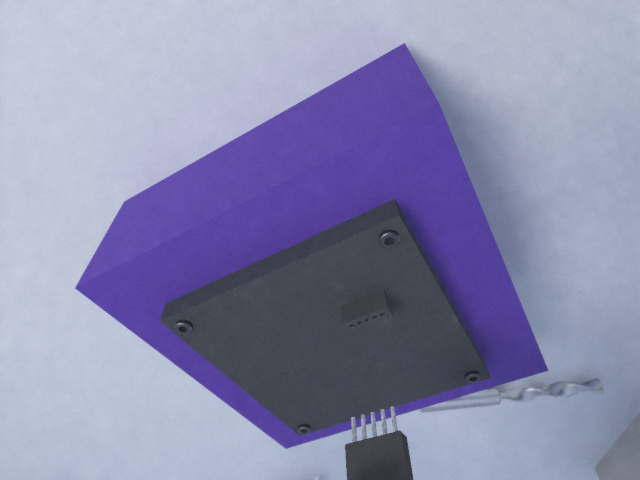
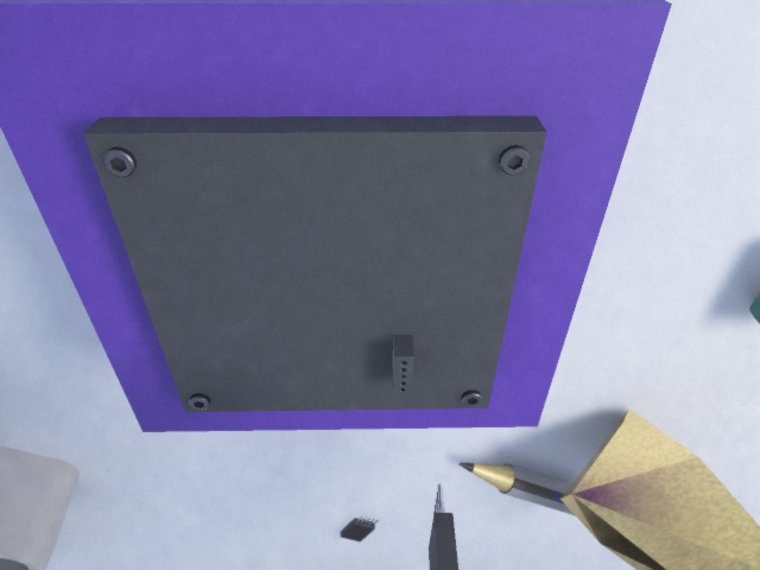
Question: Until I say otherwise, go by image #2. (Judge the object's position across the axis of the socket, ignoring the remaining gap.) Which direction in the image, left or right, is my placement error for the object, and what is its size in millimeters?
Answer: Right, 5 mm

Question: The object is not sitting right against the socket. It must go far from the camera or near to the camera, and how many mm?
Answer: Near to the camera, by 1 mm.

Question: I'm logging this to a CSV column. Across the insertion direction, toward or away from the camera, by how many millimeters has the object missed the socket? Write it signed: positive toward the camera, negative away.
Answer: -1

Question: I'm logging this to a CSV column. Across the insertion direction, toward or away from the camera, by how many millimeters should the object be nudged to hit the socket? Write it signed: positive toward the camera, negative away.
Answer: 1
